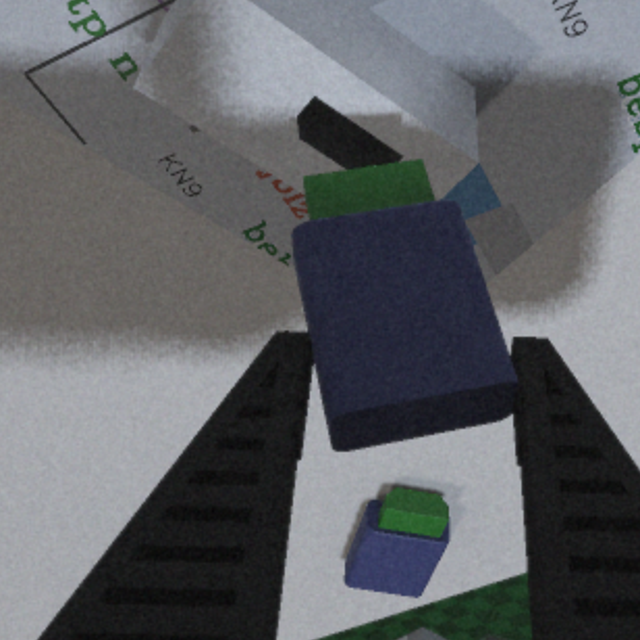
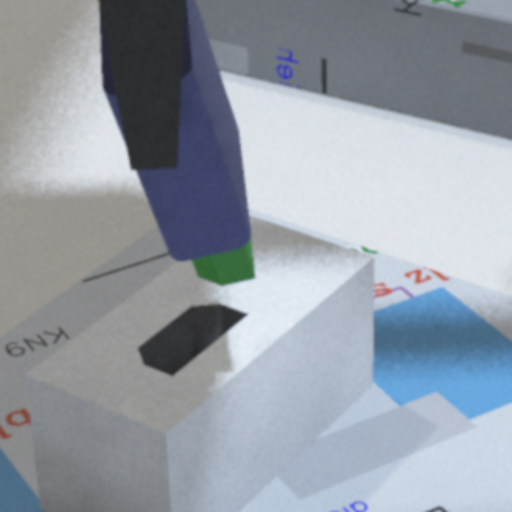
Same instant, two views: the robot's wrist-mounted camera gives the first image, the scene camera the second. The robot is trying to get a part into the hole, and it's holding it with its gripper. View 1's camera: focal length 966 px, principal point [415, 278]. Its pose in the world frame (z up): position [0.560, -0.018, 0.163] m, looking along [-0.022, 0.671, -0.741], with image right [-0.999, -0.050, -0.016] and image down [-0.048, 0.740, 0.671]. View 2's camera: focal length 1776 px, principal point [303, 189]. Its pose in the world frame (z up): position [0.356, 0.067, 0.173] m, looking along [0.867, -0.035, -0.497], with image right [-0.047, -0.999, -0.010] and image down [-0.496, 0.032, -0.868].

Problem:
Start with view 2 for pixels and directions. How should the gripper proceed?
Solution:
Swing the part's tail end 12.8° right and 14.9° away from the camera, pivoting on its tip. Twist it 38.1° clockwise, as seen from its tail end. Move the part 5.5 mm left and 4.1 mm away from the camera. Then slide it straight in.
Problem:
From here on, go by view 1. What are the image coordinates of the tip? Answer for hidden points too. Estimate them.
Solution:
[362, 183]
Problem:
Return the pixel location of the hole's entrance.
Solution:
[345, 143]
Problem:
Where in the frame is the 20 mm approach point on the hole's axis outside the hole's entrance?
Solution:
[336, 217]
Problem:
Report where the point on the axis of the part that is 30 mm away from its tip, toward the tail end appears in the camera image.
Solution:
[407, 353]
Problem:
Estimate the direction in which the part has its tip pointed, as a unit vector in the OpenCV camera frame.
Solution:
[-0.23, -0.80, 0.55]
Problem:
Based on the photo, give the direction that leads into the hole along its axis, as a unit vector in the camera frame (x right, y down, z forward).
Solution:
[0.02, -0.67, 0.74]
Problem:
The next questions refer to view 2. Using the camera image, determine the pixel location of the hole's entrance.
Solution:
[188, 335]
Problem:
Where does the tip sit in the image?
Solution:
[223, 238]
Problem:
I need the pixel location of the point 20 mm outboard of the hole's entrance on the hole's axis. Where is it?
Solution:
[182, 216]
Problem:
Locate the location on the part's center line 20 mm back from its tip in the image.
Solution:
[185, 136]
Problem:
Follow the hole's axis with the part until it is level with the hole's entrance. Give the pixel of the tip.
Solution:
[227, 349]
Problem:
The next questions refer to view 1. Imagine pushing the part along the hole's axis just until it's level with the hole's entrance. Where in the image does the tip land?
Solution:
[369, 115]
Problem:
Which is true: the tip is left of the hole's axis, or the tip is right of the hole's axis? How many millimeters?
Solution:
right, 3.5 mm
